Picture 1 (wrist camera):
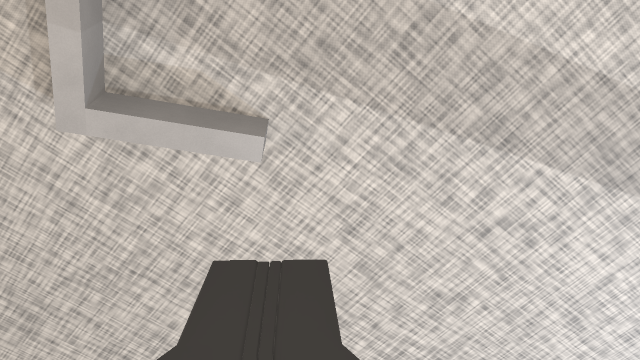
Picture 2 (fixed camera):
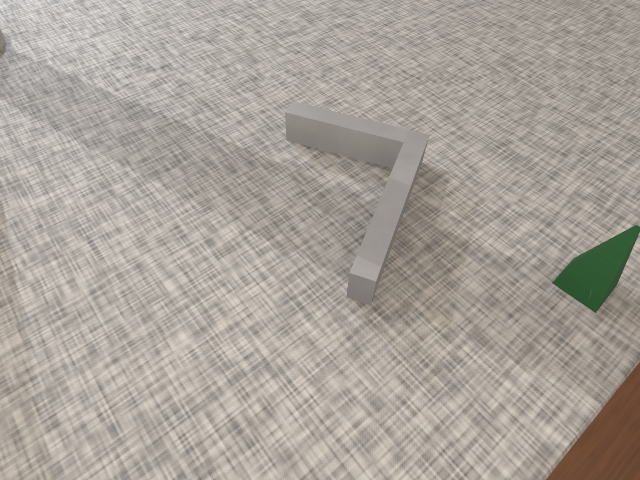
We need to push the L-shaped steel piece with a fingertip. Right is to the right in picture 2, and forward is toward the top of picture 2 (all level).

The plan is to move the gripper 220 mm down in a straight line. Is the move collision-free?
No.
